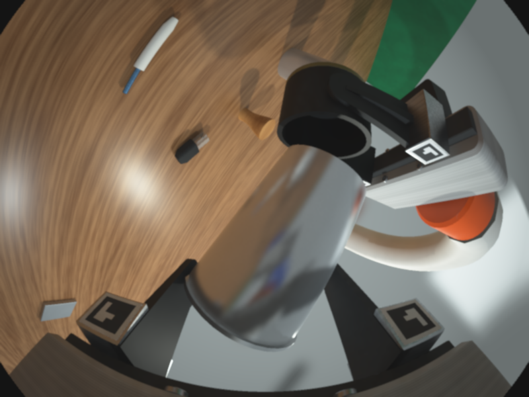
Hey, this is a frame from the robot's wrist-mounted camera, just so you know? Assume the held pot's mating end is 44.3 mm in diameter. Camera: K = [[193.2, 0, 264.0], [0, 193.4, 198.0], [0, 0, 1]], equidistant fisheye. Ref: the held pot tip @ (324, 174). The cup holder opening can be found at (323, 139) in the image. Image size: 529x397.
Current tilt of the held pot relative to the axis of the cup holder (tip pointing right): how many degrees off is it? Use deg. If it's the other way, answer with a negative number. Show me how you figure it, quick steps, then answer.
Tip at (324, 174)
50 mm back along its center line: (269, 264)
If it were straight, that would be at (308, 278)
The difference has a component of 39.6 px left
At about 2.16 px/mm, that's 39.6 / 2.16 = 18.3 mm
Its rear end leans asin(18.3 / 50) = 21° that way, so its tip points right
So: 21
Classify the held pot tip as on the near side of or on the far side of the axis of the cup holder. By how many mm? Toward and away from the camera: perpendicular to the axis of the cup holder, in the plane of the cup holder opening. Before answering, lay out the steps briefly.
Tip at (324, 174), cup holder at (323, 139)
Gap along the axis ≈ 21.2 mm
Pushed straight in, it lands at (328, 136)
Its miss has a component of 3.6 px to the near side
Scale that way ≈ 0.9 px/mm
Offset = 3.6 / 0.9 = 4.0 mm
So: near side, 4.0 mm
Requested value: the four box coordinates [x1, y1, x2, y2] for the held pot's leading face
[286, 144, 366, 199]
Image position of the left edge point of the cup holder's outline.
(282, 136)
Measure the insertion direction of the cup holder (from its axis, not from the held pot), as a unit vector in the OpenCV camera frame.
[0.18, -0.97, 0.15]
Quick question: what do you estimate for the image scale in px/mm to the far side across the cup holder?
0.9
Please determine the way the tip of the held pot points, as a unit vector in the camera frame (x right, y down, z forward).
[0.54, -0.84, 0.11]
